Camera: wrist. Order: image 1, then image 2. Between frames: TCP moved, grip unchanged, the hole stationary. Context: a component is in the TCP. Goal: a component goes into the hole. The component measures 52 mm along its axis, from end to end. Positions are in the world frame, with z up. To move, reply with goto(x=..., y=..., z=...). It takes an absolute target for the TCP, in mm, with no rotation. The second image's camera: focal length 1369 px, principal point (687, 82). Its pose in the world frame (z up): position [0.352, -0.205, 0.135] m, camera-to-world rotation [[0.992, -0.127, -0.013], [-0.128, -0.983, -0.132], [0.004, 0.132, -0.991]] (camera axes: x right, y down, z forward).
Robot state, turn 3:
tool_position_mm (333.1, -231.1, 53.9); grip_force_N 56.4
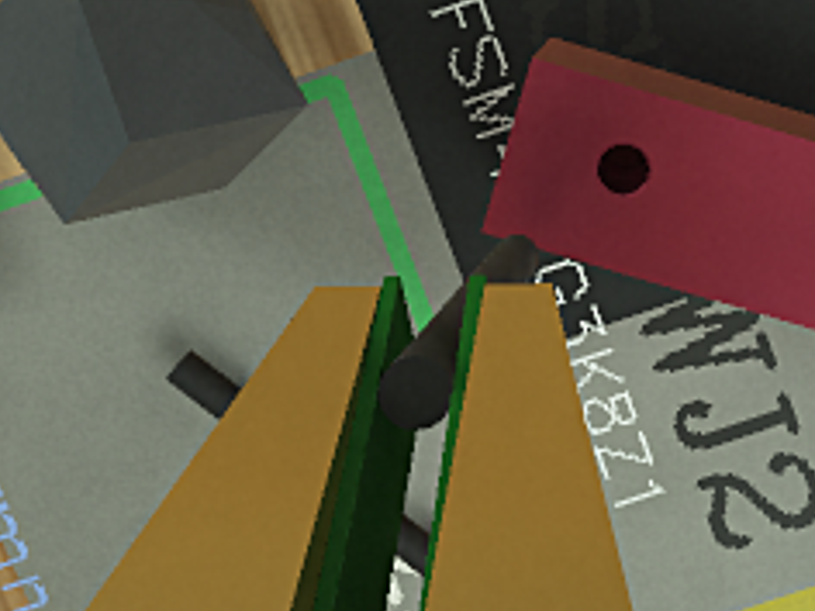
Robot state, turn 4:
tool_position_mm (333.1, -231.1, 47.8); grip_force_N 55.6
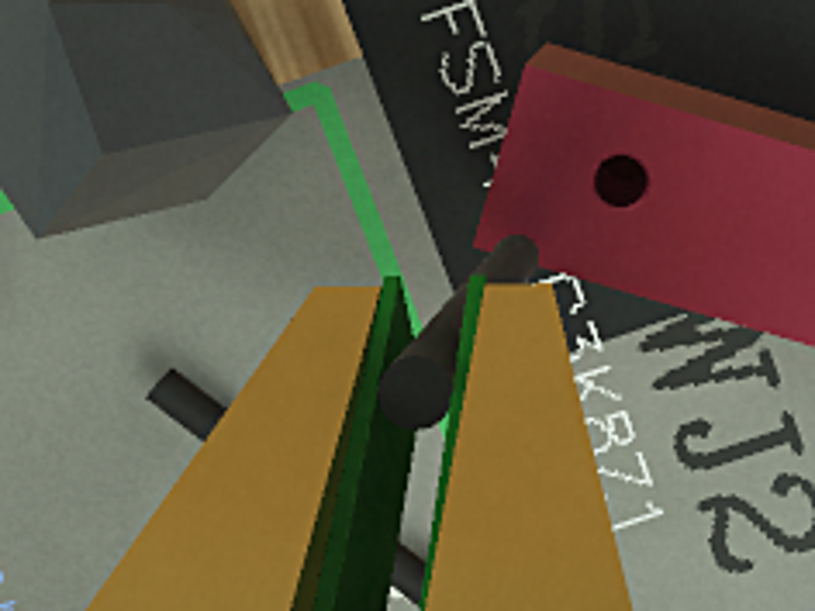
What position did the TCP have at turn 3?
(333.1, -231.1, 53.9)
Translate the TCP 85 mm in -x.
goto(x=248.1, y=-231.1, z=47.8)
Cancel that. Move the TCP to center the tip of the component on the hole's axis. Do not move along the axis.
goto(x=343.6, y=-226.1, z=47.8)
